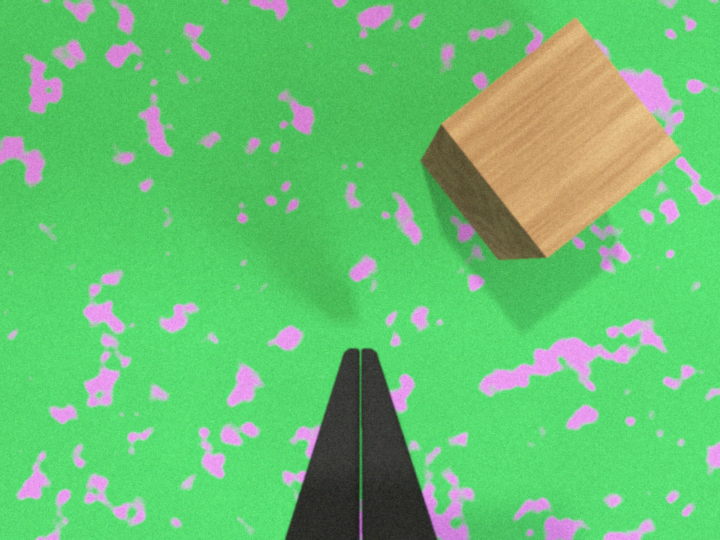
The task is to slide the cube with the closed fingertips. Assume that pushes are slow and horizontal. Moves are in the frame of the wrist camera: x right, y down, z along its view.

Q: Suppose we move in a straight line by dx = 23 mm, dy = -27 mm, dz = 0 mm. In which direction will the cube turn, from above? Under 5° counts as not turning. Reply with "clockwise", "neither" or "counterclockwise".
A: neither

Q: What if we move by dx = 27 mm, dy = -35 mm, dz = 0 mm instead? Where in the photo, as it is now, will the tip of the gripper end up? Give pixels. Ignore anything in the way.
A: (509, 162)
